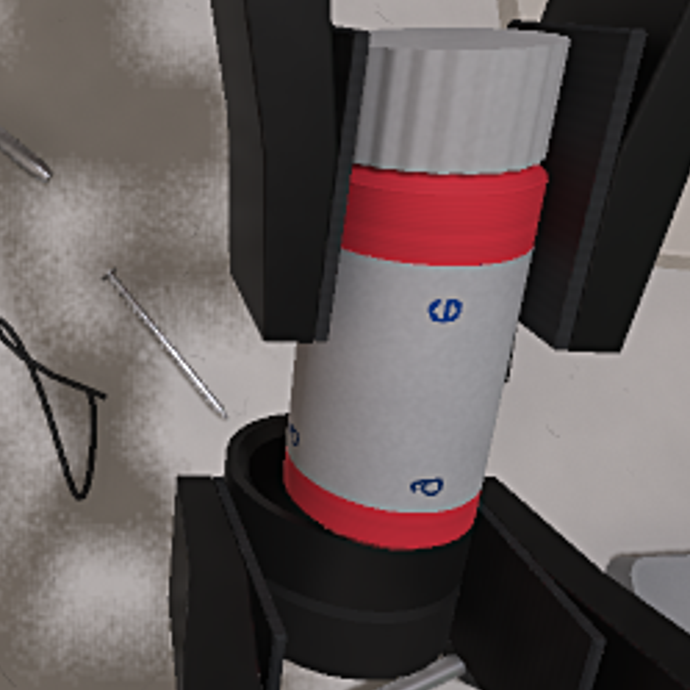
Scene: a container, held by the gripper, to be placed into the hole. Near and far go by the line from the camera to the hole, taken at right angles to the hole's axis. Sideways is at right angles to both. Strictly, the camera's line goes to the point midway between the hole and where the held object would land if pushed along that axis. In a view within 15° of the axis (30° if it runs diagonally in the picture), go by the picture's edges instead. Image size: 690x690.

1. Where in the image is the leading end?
(373, 500)

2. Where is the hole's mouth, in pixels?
(345, 469)

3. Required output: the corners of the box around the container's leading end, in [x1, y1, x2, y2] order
[297, 458, 454, 549]

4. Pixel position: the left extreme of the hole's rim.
(250, 447)

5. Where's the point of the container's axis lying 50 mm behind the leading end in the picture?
(430, 130)

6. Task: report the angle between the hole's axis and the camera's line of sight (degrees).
59°

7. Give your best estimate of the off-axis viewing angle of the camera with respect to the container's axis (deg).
55°

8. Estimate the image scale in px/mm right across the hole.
7.5

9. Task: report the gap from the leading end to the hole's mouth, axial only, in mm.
1.3 mm

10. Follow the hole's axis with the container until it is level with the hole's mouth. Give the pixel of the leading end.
(372, 508)

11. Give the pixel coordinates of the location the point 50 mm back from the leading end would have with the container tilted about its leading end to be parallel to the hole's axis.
(438, 126)

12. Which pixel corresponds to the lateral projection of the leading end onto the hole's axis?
(346, 462)

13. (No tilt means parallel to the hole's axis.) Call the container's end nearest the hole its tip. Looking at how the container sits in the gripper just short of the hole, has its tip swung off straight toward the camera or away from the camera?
Its tip has swung 3° away from the camera.

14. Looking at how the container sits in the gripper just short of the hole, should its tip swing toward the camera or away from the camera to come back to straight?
Its tip should swing 3° toward the camera.

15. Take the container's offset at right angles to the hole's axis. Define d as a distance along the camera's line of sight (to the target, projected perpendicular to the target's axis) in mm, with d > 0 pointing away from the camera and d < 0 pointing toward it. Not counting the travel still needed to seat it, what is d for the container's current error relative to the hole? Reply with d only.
-8.4

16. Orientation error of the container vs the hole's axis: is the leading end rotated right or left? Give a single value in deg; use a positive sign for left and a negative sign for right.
-1
